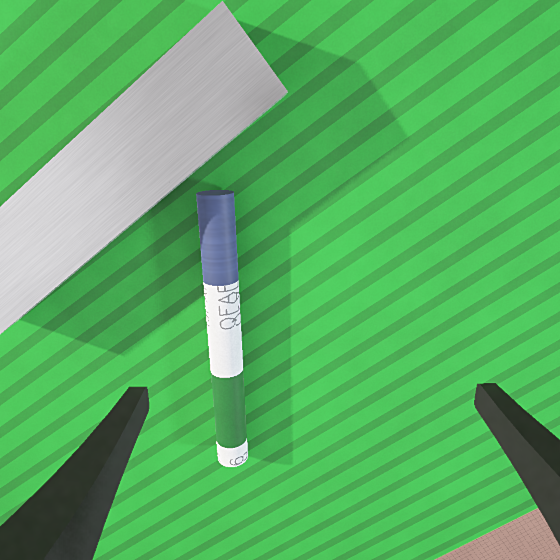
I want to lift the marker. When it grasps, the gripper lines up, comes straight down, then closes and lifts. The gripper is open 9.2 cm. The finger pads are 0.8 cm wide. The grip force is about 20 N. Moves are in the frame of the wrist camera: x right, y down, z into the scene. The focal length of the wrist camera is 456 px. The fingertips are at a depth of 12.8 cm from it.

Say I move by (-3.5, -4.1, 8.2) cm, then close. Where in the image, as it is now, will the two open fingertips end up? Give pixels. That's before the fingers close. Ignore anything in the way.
(124, 262) and (324, 260)

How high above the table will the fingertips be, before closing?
0.5 cm

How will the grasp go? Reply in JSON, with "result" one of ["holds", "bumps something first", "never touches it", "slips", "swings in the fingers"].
{"result": "holds"}
